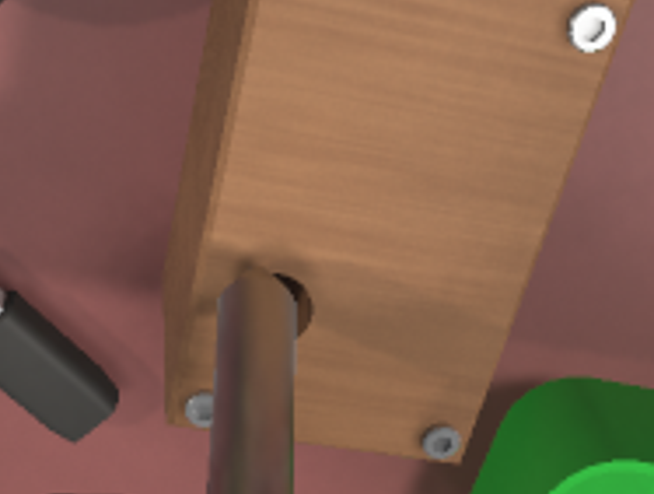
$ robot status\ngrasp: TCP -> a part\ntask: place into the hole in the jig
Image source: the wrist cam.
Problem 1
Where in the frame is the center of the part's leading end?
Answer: [257, 273]

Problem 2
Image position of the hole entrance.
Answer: [270, 311]

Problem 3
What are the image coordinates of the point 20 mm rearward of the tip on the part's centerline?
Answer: [254, 374]

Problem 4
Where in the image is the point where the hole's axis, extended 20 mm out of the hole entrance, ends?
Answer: [282, 380]

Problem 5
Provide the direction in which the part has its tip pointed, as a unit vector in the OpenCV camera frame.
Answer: [0.01, -0.80, 0.59]

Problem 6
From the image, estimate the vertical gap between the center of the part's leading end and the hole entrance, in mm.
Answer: 2

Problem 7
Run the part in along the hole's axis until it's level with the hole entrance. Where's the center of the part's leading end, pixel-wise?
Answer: [256, 266]

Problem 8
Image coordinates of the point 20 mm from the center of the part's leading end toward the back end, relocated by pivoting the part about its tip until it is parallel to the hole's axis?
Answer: [268, 341]

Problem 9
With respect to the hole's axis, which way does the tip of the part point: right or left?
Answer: Right

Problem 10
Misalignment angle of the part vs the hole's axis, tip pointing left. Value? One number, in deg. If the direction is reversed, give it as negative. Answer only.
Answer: -8

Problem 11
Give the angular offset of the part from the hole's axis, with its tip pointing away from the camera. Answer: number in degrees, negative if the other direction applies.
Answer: -16

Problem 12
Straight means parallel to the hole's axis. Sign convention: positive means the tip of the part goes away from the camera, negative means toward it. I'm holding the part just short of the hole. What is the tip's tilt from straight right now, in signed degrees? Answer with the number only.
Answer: -16

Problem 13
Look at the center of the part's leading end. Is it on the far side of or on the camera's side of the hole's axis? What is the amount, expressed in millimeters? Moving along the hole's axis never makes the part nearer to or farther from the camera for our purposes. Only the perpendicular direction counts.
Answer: 8 mm to the camera's side

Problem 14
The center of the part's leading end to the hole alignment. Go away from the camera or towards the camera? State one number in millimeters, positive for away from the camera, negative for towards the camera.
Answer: 8
